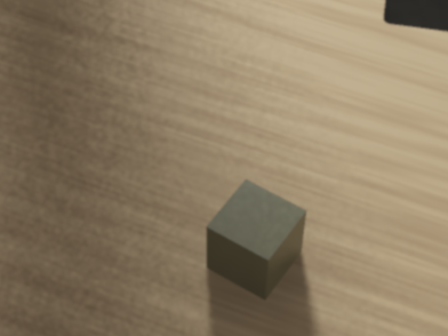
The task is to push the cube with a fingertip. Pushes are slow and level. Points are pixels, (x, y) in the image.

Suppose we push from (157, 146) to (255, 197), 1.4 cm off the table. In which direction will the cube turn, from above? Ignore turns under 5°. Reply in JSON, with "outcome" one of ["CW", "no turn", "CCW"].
{"outcome": "CW"}

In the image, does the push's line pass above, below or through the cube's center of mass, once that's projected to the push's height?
Above it
